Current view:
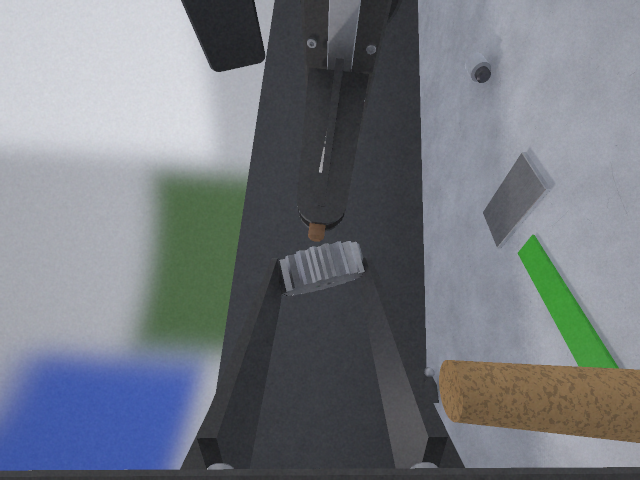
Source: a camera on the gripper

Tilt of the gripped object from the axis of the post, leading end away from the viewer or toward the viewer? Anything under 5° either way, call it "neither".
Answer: neither
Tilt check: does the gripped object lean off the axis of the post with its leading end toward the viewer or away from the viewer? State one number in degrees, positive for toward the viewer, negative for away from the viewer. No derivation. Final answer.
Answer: -1
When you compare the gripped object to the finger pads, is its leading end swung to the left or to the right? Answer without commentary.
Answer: Left
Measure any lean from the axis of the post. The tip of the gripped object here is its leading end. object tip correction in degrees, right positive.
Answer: 21
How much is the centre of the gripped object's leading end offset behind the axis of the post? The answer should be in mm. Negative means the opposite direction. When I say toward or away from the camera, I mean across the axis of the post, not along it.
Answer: +0.5
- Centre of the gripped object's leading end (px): (317, 256)
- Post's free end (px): (315, 240)
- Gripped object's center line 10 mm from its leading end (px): (322, 276)
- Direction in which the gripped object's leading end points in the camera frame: [-0.25, -0.93, 0.25]
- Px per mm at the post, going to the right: 2.1
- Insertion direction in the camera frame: [0.12, -0.96, 0.25]
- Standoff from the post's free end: 7.4 mm
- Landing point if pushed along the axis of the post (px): (319, 241)
